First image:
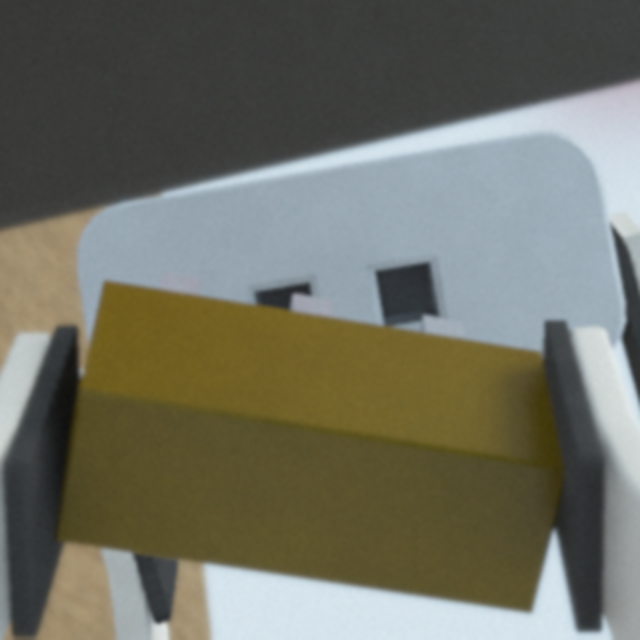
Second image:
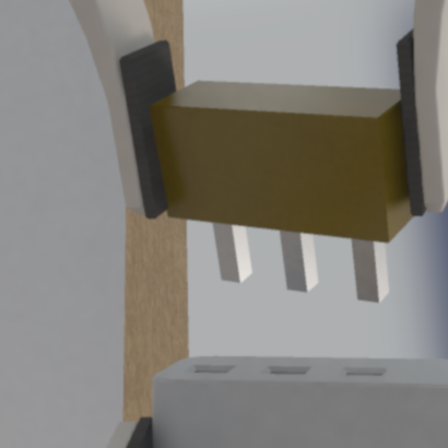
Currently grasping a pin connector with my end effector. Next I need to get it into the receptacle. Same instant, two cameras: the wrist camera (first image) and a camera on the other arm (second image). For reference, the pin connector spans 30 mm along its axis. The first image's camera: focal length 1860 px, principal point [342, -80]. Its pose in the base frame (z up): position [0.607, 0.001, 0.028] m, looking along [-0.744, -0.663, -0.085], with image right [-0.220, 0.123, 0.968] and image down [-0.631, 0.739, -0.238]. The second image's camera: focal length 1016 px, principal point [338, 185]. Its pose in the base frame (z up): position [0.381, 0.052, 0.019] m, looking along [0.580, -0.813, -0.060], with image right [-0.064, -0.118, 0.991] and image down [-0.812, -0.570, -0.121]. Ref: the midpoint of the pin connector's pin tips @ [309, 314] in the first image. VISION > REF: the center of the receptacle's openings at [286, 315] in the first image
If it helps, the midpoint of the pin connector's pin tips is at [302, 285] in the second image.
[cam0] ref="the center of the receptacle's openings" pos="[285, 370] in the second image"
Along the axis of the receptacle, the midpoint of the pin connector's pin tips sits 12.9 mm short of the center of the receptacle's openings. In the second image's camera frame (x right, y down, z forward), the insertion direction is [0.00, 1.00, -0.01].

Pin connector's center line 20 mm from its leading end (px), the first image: [310, 431]
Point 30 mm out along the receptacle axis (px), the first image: [275, 345]
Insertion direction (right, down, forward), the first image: [0.00, 0.13, 0.99]
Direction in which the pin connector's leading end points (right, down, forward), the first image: [-0.02, -0.27, 0.96]
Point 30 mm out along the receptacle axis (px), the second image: [285, 175]
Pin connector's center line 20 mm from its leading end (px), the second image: [287, 165]
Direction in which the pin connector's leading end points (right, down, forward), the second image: [0.10, 0.93, 0.37]
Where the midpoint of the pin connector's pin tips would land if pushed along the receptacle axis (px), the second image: [303, 369]
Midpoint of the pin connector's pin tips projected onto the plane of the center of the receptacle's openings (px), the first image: [311, 304]
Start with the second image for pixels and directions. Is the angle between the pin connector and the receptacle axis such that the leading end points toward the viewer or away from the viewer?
Away
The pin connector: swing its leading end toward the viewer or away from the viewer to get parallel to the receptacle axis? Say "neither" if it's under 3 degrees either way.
Toward
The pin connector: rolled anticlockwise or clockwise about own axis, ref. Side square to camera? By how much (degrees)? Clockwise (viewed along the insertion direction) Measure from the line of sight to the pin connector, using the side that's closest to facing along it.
31.1 degrees clockwise
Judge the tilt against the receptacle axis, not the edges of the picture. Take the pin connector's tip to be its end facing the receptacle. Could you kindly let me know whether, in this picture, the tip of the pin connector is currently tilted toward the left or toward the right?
The tip is tilted toward the right.
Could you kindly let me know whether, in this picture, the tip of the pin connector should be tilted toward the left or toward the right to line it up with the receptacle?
The tip should be tilted toward the left.
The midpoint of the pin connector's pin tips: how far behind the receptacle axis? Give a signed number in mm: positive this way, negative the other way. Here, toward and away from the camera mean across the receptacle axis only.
0.3
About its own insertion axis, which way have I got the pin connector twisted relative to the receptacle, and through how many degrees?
Clockwise, through 20.2 degrees.
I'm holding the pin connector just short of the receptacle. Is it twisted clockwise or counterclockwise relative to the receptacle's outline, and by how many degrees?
Clockwise, 20.2 degrees.
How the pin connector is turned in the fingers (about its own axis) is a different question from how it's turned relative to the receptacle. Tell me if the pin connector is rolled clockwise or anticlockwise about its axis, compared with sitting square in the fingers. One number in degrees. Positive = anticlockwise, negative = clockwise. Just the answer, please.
-11.6
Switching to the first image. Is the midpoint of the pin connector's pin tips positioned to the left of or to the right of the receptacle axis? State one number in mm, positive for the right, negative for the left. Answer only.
2.4
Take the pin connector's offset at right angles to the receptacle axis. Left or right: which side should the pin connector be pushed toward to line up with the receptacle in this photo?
left
